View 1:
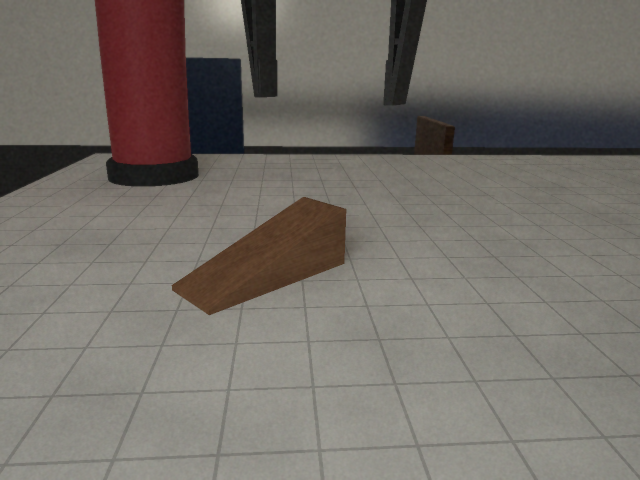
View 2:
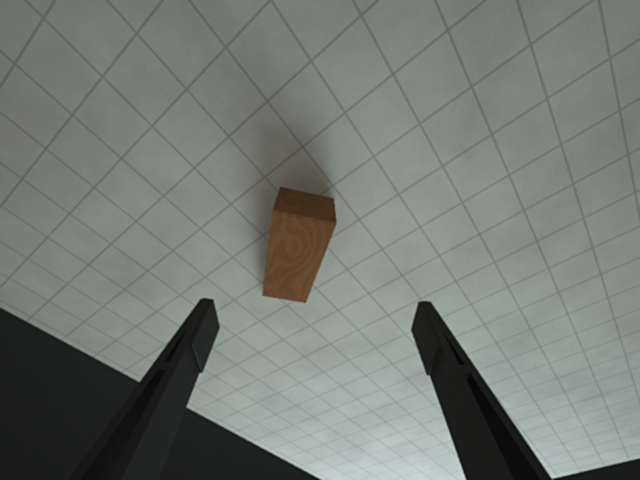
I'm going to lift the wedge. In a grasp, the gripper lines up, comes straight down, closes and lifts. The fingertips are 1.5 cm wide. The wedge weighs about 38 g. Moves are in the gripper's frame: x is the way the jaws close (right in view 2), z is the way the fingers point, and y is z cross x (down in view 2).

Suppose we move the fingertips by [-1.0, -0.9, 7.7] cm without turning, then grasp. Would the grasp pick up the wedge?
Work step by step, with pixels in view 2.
Open fingertips: [237, 206] and [363, 208]
Their height above the table: 1.7 cm
Way in: clear.
The fingers overlap it by 1.8 cm from their tips.
Width at the pads: 3.6 cm
Once gripped, the pads press on it about 5° from head-on.
Weight: about 38 g
Center of mass: [296, 244], 3.0 cm horizontally from the middle of where it's gripped
The pads can hold that.
Answer: Yes.

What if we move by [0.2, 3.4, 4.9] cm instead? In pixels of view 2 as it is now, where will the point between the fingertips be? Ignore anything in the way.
[319, 293]

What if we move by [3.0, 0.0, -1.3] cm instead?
[400, 343]

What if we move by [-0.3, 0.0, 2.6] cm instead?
[311, 273]

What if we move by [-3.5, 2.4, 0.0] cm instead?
[234, 353]
